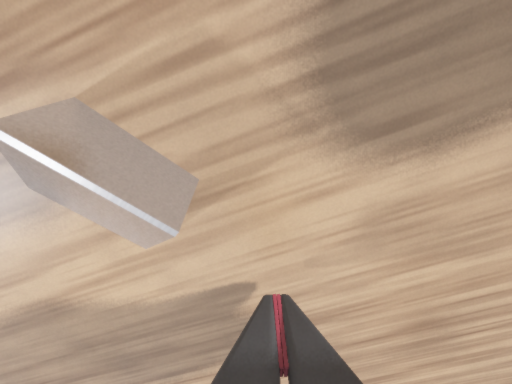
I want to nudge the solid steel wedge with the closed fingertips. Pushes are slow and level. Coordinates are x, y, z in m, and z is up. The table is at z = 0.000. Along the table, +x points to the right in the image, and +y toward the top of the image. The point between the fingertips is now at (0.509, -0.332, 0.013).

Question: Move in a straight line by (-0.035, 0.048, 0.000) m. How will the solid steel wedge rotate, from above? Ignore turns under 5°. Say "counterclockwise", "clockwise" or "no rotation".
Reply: counterclockwise
